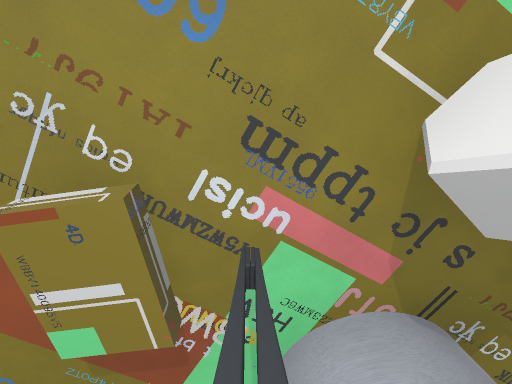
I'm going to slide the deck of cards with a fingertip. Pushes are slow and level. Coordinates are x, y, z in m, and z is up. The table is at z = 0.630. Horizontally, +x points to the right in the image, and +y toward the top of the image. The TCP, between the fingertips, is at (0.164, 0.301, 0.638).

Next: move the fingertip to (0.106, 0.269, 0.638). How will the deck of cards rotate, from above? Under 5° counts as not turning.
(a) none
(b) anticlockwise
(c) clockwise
c

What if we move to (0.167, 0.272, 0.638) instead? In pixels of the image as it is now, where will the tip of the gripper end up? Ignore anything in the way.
(255, 302)

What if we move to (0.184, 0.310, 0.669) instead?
(301, 285)
